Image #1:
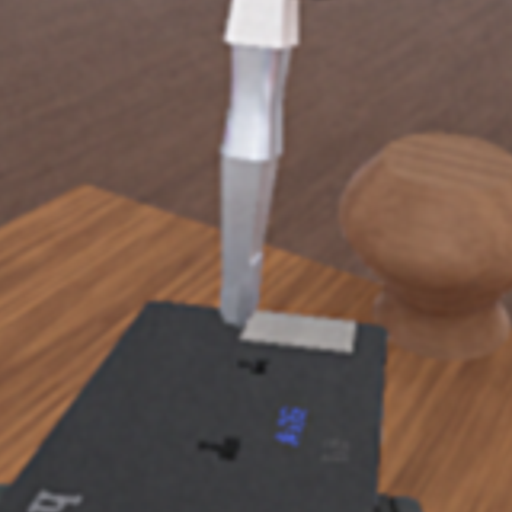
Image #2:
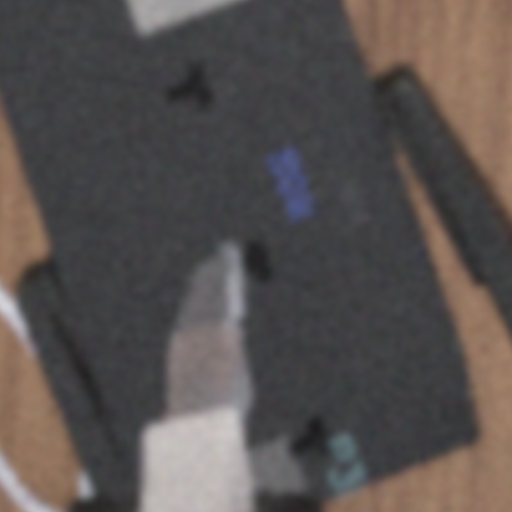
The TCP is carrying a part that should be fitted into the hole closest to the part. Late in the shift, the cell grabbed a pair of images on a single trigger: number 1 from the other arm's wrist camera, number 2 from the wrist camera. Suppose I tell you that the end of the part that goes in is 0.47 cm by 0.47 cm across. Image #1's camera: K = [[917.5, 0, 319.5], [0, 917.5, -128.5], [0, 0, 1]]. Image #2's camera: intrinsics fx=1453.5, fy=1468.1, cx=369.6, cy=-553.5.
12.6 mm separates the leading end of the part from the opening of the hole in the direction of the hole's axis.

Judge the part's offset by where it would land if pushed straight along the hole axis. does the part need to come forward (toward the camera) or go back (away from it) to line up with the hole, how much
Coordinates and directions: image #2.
back, 7.2 mm
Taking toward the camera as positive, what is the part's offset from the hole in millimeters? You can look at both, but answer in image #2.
7.2 mm
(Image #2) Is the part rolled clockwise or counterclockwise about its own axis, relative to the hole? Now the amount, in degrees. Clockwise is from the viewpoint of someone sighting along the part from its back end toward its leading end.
Hard to tell from this view: probably between 23.0° clockwise and 6.0° counterclockwise. I'd look again from closer, or from another side.
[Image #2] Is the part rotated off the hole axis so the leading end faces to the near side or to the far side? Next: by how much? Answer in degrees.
2.2° to the far side
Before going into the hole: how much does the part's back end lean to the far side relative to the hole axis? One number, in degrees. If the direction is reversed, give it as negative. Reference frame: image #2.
-2.2
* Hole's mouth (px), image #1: [218, 445]
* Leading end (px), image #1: [236, 322]
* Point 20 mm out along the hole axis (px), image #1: [229, 289]
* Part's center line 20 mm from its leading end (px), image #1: [249, 177]
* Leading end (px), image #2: [220, 259]
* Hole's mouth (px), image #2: [247, 266]
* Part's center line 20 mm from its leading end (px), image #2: [211, 355]
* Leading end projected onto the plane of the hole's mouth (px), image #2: [225, 206]
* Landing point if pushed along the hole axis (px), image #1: [229, 414]
